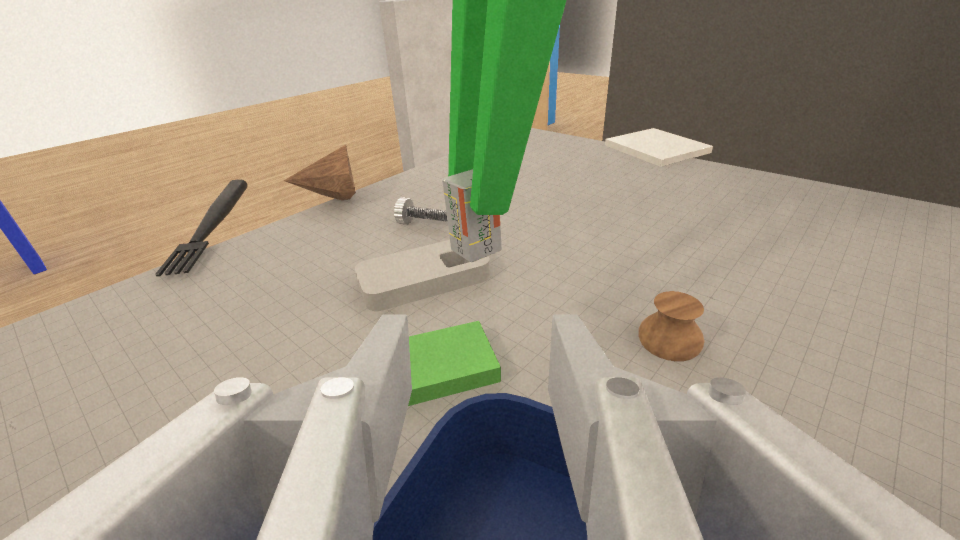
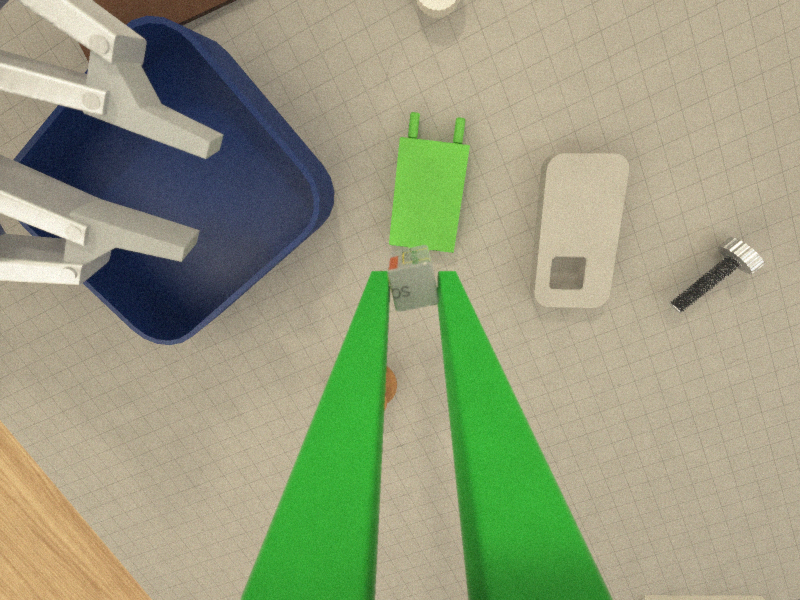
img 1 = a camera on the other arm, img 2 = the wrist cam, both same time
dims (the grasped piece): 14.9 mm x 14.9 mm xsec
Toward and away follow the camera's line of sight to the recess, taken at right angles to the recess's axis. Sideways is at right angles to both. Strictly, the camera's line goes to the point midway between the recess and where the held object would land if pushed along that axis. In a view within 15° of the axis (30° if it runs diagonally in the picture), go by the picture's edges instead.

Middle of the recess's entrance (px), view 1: (455, 257)
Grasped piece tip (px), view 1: (476, 250)
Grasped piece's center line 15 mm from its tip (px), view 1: (472, 214)
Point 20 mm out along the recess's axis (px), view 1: (453, 227)
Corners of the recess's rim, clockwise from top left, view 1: (438, 254), (463, 247), (473, 260), (447, 267)
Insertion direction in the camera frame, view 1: [0.04, 0.84, 0.55]
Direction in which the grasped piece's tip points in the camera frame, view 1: [0.08, 0.86, 0.50]
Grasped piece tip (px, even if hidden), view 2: (412, 266)
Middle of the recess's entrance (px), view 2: (567, 273)
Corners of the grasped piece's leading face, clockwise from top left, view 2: (391, 252), (426, 245), (433, 279), (398, 286)
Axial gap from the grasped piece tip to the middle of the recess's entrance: 48.8 mm
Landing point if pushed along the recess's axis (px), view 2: (416, 240)
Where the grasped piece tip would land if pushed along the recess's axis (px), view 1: (481, 344)
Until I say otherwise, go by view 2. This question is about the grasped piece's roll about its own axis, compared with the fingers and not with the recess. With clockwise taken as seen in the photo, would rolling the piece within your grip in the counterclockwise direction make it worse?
Yes
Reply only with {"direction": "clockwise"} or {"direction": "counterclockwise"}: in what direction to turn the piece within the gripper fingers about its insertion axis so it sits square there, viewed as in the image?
{"direction": "clockwise"}
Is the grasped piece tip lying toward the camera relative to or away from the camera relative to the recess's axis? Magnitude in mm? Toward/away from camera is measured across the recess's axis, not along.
50.4 mm toward
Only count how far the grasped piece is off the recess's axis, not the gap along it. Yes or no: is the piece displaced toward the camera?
Yes
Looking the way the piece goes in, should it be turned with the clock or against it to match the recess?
With it
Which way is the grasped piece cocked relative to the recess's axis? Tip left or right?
Left
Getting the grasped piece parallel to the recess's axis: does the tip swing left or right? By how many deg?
3.4 deg right
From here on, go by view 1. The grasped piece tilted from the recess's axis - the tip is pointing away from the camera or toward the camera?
Toward
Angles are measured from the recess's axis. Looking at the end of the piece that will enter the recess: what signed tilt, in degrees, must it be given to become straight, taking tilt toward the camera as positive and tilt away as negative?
-3.0°
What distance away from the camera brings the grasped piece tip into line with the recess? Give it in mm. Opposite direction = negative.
75.7
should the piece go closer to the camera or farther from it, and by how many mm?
farther from the camera, 75.7 mm
